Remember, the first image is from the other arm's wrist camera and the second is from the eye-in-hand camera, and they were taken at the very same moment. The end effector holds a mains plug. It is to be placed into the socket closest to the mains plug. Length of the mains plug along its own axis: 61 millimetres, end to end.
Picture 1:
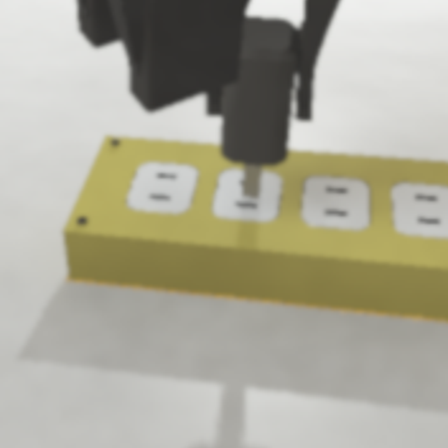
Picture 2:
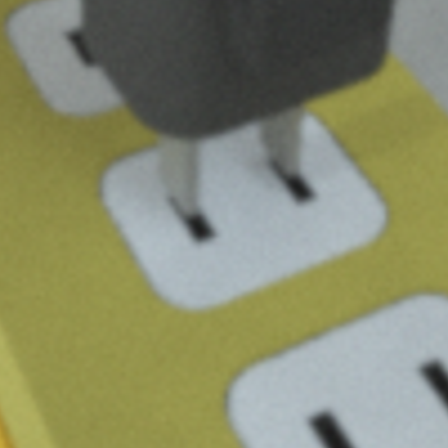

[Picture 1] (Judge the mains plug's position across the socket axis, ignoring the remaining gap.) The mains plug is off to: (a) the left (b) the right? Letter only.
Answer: b

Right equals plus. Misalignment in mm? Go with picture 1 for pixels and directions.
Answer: 1.3 mm

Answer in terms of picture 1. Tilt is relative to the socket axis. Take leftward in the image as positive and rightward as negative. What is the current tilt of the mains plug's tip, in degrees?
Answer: 2°

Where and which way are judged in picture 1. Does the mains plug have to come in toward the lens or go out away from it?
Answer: in

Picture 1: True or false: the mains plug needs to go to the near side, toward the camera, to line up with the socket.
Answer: True
